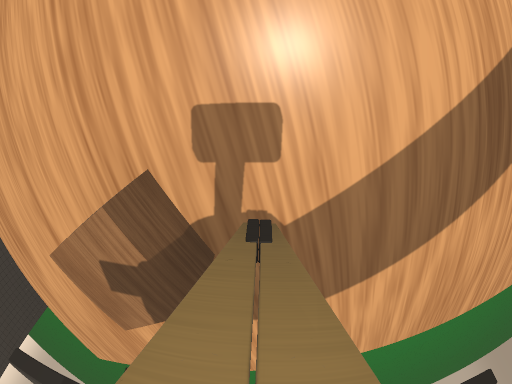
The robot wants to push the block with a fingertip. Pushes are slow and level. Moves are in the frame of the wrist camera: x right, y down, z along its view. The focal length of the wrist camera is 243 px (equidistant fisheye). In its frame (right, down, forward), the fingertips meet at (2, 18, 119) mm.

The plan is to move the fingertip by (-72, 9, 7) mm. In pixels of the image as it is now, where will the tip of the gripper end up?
(133, 240)

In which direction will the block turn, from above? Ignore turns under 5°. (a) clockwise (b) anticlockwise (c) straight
b

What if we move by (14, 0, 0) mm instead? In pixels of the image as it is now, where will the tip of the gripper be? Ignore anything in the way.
(287, 229)

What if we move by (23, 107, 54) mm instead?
(285, 343)

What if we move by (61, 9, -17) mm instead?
(388, 250)
